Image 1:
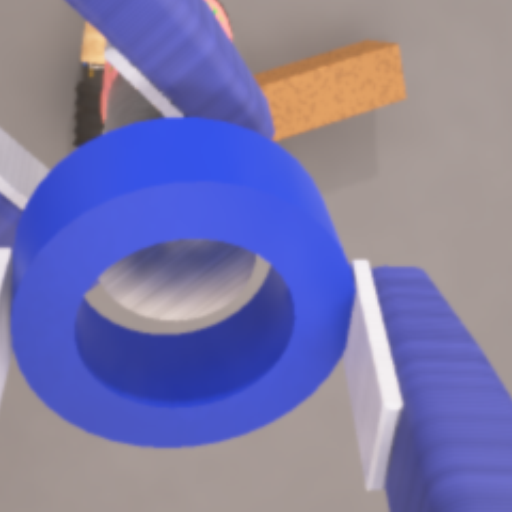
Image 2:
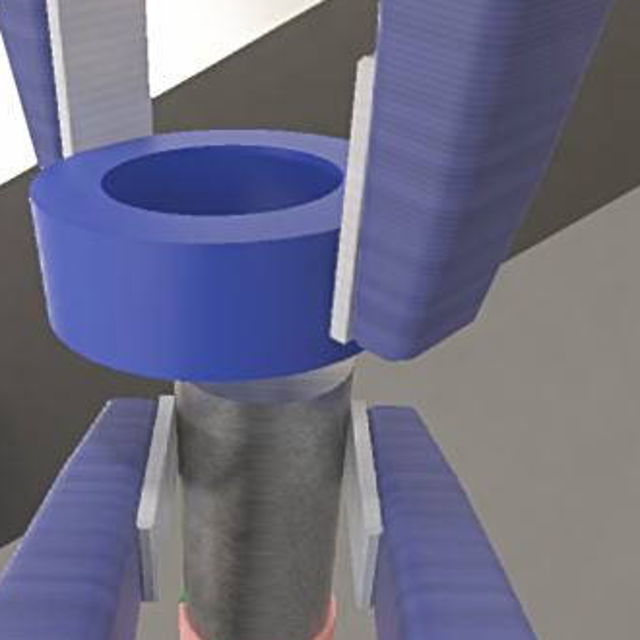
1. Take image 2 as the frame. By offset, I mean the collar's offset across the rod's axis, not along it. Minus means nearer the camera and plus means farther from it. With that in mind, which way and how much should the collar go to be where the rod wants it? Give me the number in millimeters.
+5.6 mm
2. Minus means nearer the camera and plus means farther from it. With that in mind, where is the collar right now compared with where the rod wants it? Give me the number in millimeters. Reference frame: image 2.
-5.6 mm
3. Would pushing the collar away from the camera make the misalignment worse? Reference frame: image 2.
No
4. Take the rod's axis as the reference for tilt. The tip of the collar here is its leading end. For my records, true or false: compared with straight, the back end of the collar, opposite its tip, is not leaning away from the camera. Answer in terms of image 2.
False
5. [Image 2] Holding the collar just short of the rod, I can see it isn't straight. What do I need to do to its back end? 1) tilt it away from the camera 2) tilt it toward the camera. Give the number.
2
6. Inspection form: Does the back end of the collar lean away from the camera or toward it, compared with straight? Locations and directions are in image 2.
The back end leans 5° away from the camera.
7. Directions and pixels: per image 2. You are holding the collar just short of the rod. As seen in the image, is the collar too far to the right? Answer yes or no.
No
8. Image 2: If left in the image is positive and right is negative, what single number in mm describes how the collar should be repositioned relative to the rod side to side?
-5.0 mm
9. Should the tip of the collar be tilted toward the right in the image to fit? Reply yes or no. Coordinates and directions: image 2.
no
